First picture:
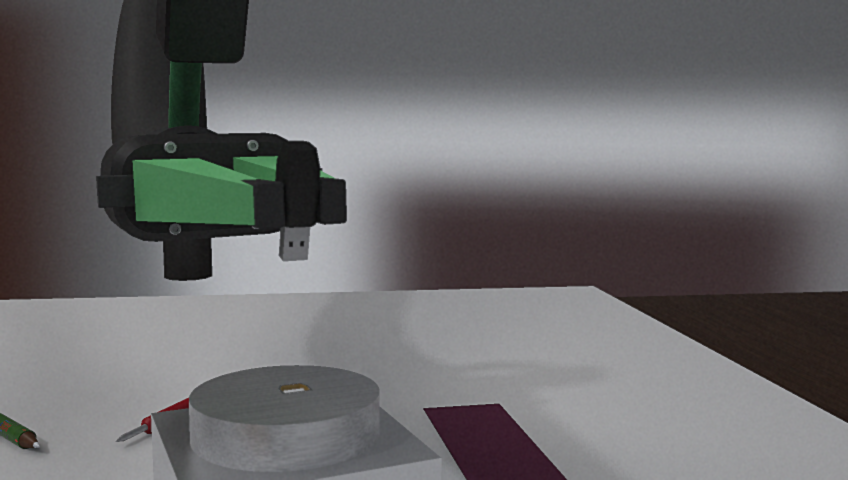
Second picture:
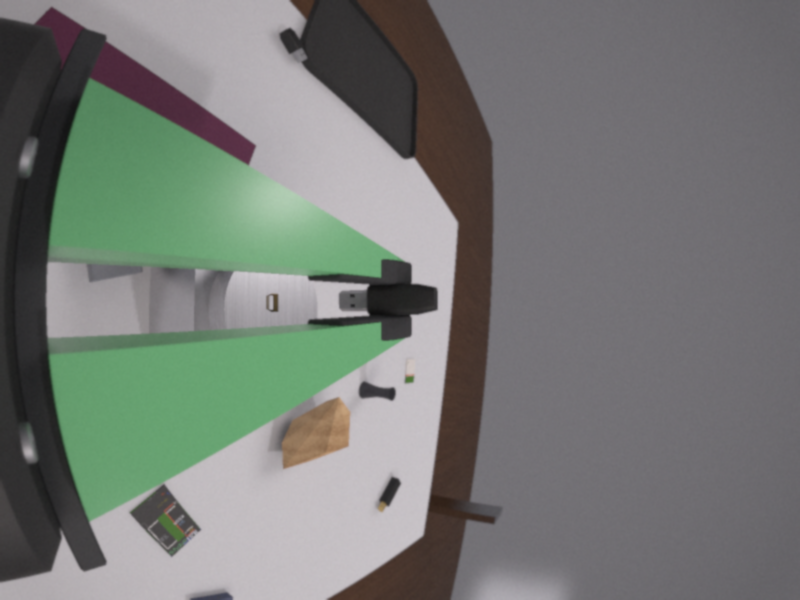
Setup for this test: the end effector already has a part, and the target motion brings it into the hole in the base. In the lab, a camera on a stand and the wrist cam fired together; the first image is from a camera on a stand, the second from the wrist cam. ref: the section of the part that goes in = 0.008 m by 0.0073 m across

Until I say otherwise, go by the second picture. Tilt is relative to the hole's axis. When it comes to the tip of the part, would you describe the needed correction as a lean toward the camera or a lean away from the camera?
Away
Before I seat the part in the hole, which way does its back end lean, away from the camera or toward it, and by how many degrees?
Away from the camera, by 14 degrees.
